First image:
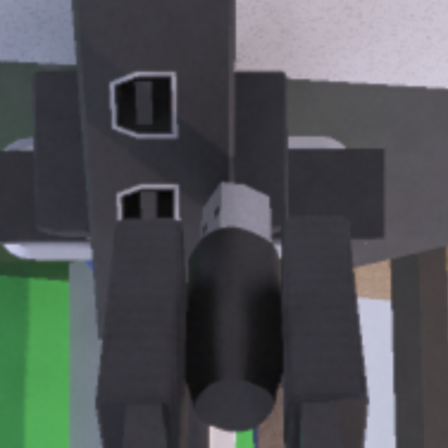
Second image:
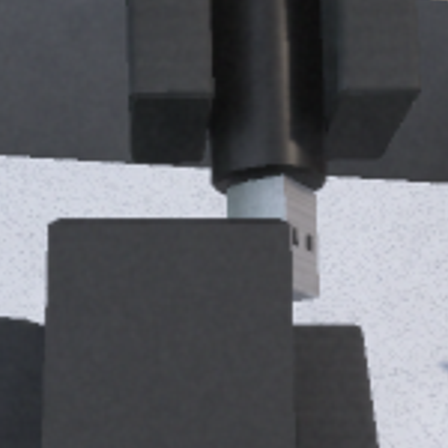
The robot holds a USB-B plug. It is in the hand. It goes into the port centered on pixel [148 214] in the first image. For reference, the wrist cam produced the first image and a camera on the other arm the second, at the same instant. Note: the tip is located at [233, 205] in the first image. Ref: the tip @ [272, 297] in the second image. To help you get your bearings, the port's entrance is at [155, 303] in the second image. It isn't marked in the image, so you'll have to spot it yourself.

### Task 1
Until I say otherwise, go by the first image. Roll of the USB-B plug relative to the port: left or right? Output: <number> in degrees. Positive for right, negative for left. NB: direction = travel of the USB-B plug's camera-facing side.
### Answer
30
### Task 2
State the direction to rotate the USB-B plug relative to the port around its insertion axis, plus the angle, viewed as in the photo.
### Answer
counterclockwise, 30°
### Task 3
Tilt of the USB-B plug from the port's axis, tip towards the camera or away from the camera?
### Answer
Towards
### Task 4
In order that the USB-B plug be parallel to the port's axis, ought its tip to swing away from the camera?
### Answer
Yes
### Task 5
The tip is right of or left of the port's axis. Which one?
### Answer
Right
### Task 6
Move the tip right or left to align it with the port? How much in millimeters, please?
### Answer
12.4 mm left
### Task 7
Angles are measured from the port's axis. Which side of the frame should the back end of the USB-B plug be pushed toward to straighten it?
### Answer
Right
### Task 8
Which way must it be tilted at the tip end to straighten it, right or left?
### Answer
left
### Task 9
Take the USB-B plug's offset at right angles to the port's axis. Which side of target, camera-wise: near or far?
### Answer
Near.
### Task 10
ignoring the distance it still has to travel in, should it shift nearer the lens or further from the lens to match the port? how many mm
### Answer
further from the lens, 2.4 mm
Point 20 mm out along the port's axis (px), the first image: [144, 289]
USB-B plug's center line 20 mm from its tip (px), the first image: [233, 299]
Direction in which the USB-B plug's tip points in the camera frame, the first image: [-0.01, -0.72, 0.70]
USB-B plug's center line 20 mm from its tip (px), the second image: [266, 113]
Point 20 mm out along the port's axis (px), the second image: [156, 128]
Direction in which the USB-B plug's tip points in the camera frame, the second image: [0.03, 1.00, -0.08]
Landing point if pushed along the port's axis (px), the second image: [273, 311]
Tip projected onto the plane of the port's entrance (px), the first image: [233, 199]
